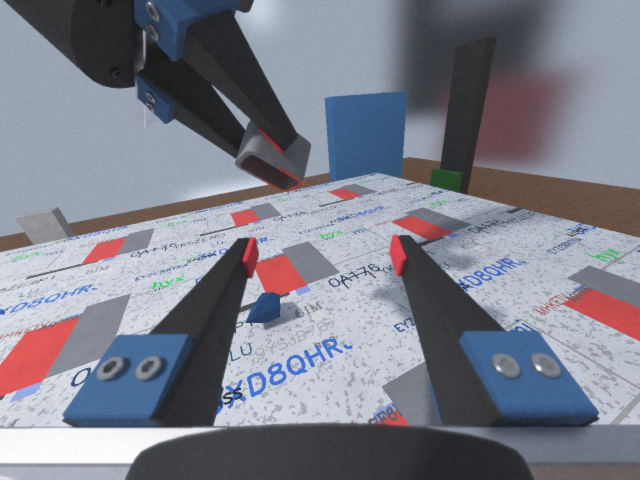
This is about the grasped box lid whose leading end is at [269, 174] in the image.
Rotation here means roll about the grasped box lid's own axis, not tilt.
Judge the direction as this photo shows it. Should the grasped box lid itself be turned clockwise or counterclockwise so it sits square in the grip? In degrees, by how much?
counterclockwise, 5.7°
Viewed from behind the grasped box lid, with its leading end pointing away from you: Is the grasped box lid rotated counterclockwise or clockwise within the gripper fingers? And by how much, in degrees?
counterclockwise, 5.7°
